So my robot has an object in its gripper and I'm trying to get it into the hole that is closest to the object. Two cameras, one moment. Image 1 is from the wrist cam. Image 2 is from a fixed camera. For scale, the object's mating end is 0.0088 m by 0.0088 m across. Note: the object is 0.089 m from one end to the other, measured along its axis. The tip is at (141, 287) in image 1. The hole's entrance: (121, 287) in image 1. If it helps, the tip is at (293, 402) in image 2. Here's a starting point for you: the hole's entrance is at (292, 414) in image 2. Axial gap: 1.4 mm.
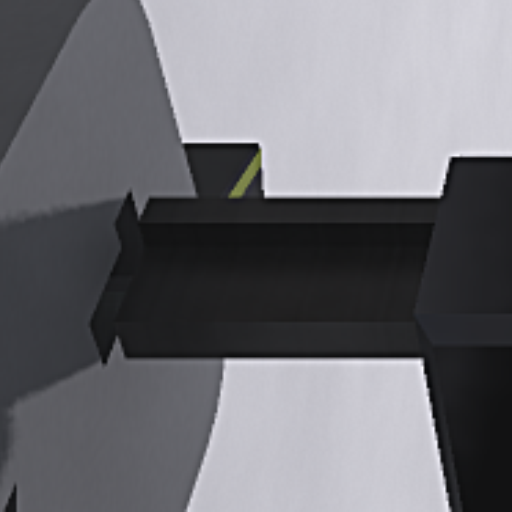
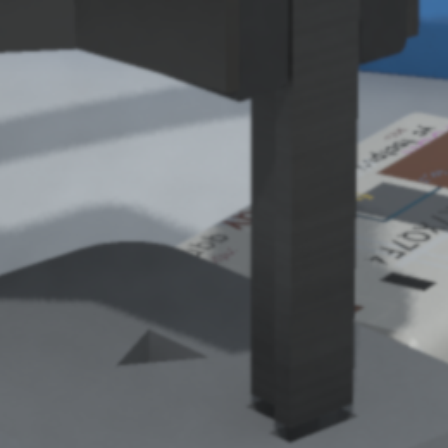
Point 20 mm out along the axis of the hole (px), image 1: (402, 287)
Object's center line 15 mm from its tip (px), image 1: (352, 287)
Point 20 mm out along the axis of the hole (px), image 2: (294, 237)
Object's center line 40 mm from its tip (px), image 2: (295, 35)
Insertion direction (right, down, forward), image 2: [0.05, 0.90, 0.44]
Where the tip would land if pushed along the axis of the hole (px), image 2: (292, 414)
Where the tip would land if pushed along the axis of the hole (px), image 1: (121, 287)
